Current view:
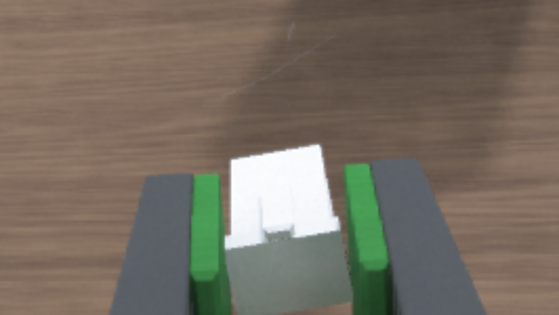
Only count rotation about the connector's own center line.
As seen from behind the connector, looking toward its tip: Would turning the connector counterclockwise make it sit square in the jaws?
No
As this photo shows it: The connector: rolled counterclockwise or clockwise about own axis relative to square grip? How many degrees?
7° counterclockwise
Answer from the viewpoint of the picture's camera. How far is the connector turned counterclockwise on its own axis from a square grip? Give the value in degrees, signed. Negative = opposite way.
7
